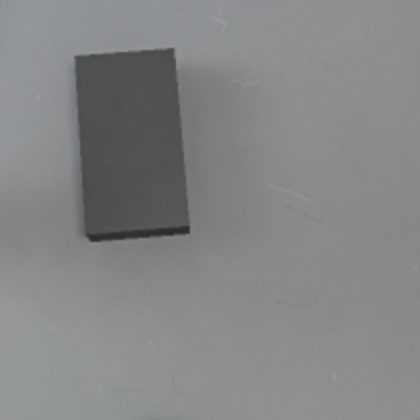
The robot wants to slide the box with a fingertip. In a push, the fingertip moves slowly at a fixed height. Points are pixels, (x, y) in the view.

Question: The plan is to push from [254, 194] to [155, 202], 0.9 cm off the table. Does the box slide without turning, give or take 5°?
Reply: No.
